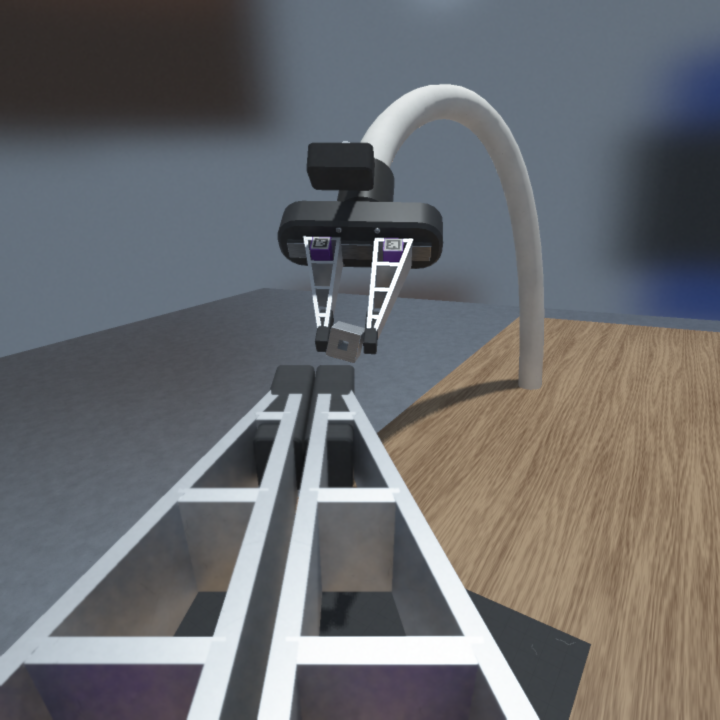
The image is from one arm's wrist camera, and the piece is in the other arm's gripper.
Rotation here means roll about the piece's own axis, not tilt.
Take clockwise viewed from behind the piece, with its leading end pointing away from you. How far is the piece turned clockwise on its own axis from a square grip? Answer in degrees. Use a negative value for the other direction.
-11
